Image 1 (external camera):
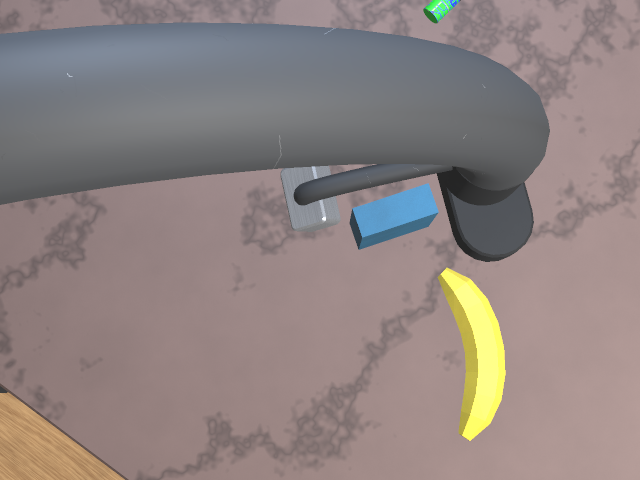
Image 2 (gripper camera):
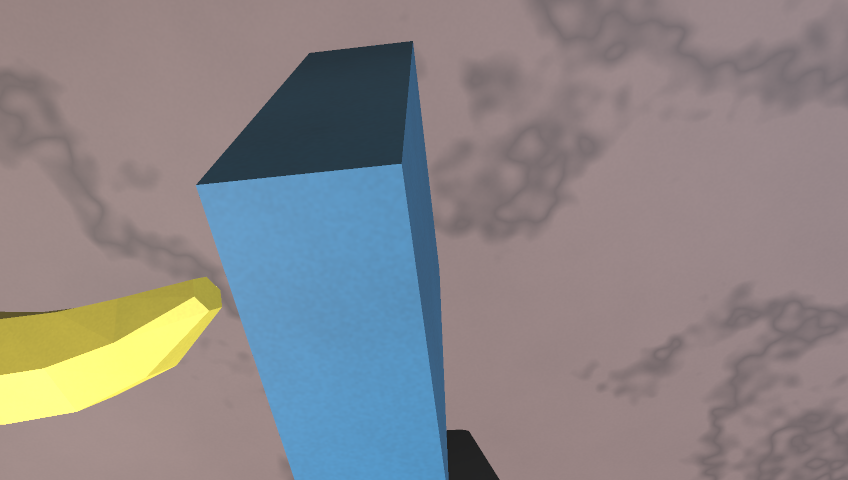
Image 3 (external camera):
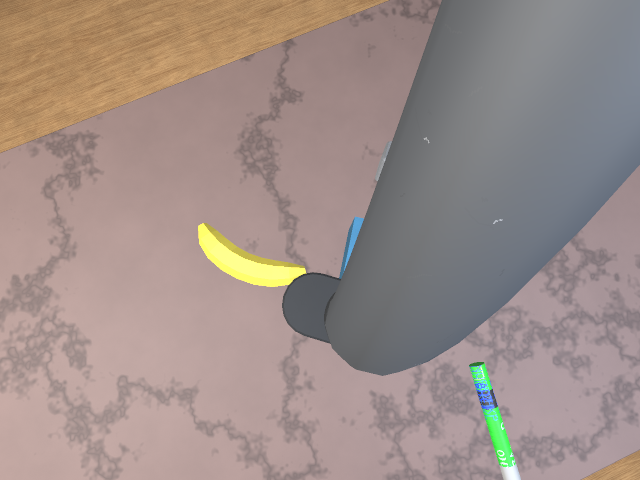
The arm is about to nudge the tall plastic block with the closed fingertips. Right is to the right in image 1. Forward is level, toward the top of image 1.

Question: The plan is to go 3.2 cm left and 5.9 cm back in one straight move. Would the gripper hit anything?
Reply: Yes.
